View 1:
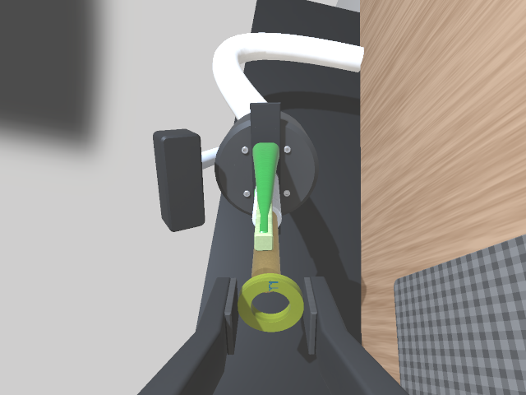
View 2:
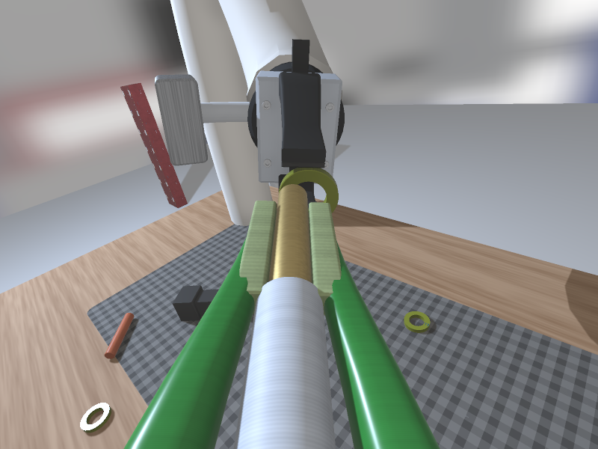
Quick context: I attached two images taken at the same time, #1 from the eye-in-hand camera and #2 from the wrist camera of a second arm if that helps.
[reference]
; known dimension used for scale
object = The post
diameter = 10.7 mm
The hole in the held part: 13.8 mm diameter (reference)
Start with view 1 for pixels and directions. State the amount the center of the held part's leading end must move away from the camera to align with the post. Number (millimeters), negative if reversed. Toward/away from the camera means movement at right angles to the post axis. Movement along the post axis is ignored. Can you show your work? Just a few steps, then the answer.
View 1: leading end at [270, 299], post at [266, 280]
View 2: leading end at [308, 198], post at [292, 197]
Let g be the gap along the axis, d the offset away from view 1's camera, and s the offset to the right in view 1
s ≈ 1.7 mm
In view 1 it looks 6.3 mm out along the axis: 0.59 g + 0.81 d - 0.01 s = 6.3
In view 2 it looks 5.9 mm across the axis (right is positive): 1.0 d + 0.02 s = 5.9
Solving: g = 2.7 mm, d = 5.9 mm
So: -5.9
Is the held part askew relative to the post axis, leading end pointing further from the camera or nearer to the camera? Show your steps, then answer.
If it were straight, the held part would be seen about 39° from end-on
It's seen about 42° from end-on
Its tail end leans 42 - 39 = 3° further from the camera, so its leading end points nearer to the camera
So: Nearer
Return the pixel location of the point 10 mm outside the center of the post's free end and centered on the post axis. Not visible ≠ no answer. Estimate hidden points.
[265, 299]
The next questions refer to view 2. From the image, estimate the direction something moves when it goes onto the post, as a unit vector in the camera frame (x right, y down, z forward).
[0.00, 0.54, -0.84]
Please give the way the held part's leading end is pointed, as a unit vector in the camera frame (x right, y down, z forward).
[-0.04, 0.54, -0.84]
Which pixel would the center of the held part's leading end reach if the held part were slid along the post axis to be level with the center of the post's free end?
[308, 201]
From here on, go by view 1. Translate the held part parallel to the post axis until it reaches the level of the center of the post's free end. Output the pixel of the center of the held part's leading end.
[270, 294]
